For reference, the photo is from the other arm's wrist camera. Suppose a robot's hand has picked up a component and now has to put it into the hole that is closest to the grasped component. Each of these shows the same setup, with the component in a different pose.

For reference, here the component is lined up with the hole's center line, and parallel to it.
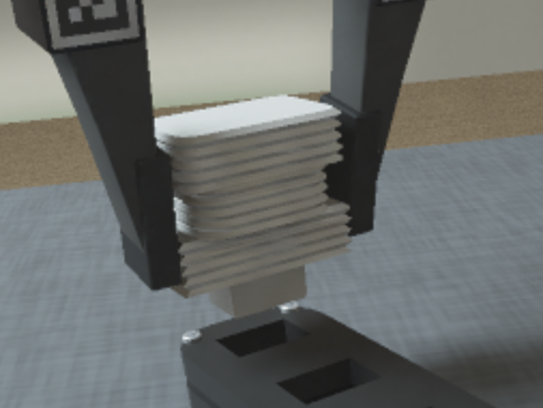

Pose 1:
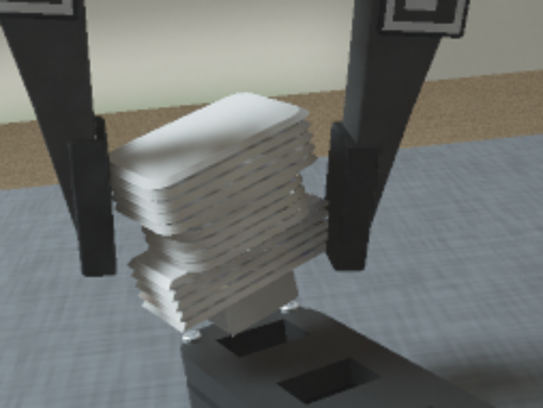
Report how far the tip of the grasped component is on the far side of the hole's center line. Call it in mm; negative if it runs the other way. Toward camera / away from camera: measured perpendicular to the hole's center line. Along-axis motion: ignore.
-4
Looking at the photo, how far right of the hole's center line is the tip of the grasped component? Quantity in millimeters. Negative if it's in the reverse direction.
-2
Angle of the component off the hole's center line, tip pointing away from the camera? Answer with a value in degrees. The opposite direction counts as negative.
8
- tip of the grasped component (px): [250, 308]
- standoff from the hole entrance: 9 mm

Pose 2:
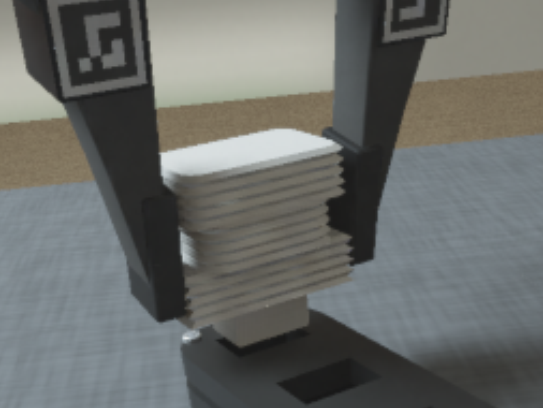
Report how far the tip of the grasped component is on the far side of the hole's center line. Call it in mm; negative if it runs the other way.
0
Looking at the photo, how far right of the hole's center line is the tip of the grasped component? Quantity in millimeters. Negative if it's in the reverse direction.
0
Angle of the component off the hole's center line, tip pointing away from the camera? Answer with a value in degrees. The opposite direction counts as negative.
0
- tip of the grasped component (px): [261, 328]
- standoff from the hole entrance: 2 mm

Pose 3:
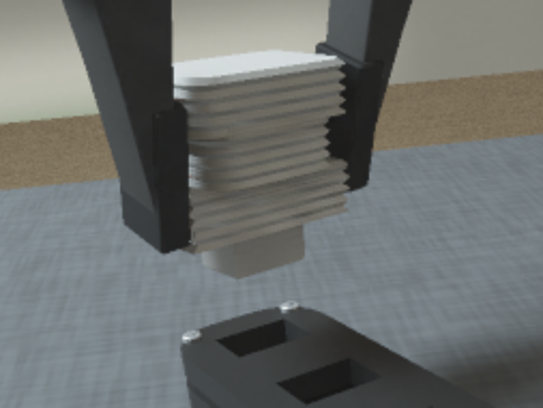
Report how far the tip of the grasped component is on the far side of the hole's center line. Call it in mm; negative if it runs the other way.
-2
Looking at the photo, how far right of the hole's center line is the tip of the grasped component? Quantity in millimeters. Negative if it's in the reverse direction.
0
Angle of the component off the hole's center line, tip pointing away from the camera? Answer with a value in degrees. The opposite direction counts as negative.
-1
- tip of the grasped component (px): [254, 263]
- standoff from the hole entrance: 19 mm

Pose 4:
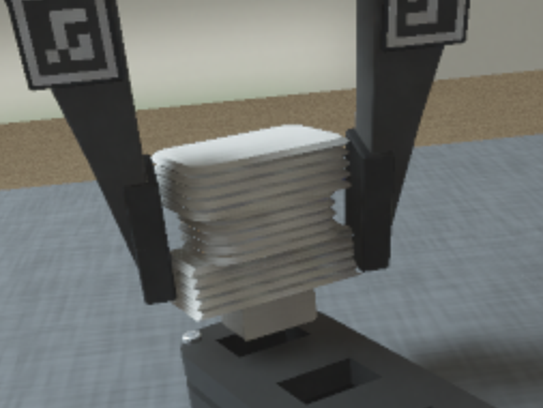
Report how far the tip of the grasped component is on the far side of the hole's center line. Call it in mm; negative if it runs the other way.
2
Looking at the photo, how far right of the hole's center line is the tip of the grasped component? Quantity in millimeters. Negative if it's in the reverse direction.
2
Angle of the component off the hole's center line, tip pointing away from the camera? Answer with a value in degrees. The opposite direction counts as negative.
-1
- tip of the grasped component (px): [269, 323]
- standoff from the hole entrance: 3 mm

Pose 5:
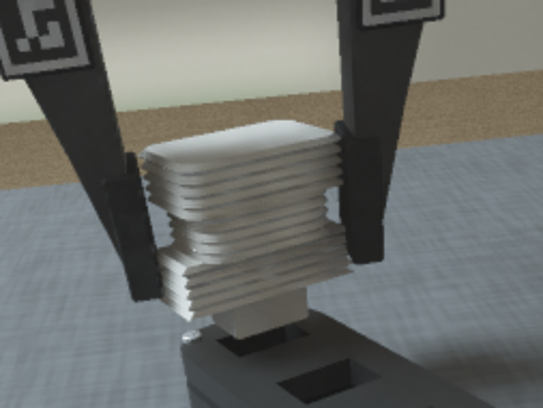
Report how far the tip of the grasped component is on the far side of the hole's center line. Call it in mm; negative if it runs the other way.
0
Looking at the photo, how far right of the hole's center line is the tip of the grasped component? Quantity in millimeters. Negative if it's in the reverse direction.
0
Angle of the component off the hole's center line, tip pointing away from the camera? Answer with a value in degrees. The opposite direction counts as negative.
0
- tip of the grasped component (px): [260, 321]
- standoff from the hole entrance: 4 mm

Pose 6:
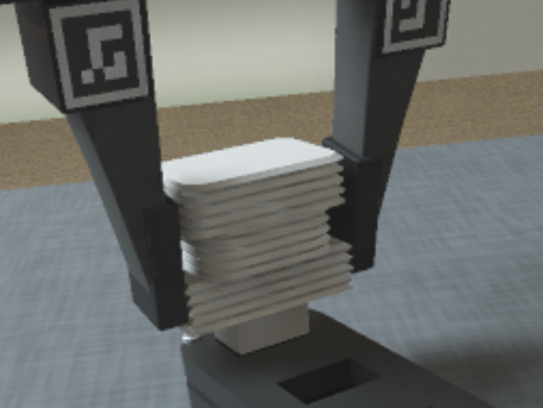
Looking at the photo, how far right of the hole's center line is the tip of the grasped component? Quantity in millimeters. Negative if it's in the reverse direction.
0
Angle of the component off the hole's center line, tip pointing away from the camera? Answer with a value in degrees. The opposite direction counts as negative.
0
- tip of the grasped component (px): [262, 336]
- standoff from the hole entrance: 0 mm

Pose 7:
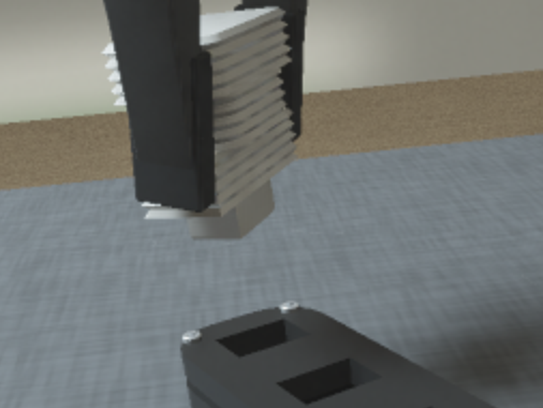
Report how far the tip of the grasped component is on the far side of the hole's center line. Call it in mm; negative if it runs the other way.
6
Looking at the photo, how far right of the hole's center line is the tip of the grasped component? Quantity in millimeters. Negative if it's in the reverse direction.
-3
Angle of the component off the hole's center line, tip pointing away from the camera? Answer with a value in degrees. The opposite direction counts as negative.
0
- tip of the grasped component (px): [234, 225]
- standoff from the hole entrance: 26 mm
